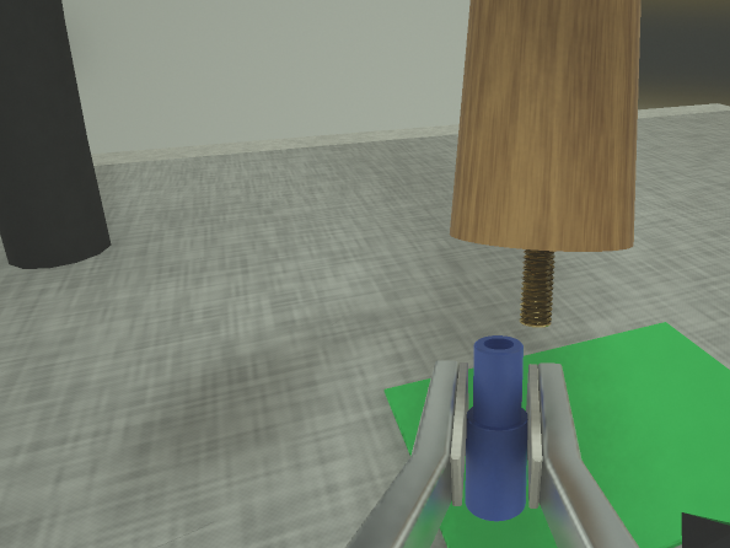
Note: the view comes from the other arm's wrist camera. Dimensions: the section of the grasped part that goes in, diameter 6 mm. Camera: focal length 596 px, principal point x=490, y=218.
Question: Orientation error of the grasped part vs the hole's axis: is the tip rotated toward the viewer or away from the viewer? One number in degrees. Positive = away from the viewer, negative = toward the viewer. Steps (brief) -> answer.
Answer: If it were straight, the grasped part would be seen about 70° from end-on
It's seen about 75° from end-on
Its tail end leans 75 - 70 = 5° away from the viewer, so its tip points toward the viewer
Answer: -5

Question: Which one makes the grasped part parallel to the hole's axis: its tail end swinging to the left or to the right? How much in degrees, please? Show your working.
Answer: Tip at x=535, y=323
50 mm back along its center line: x=552, y=42
If it were straight, that would be at x=544, y=38
The difference has a component of 9.0 px to the right
At about 5.87 px/mm, that's 9.0 / 5.87 = 1.5 mm
Its tail end leans asin(1.5 / 50) = 2° that way, so its tip points to the left
Answer: 2° left

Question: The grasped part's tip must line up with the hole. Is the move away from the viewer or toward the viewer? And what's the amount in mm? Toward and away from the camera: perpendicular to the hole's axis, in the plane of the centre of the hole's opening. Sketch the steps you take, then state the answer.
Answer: Tip at x=535, y=323, hole at x=498, y=343
Gap along the axis ≈ 11.8 mm
Pushed straight in, it lands at x=533, y=384
Its miss has a component of 39.1 px toward the viewer
Scale that way ≈ 2.01 px/mm
Offset = 39.1 / 2.01 = 19.5 mm
Answer: 19.5 mm away

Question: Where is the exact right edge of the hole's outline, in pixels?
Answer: x=513, y=344

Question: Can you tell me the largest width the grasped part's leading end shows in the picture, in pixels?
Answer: 32

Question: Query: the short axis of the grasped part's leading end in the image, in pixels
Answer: 8

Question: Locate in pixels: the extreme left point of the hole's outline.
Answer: x=483, y=343

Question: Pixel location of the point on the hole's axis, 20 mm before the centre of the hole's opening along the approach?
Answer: x=500, y=254

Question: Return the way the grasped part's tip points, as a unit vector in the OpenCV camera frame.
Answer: [-0.05, 0.99, 0.09]

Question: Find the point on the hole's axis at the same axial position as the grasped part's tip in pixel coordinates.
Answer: x=499, y=291
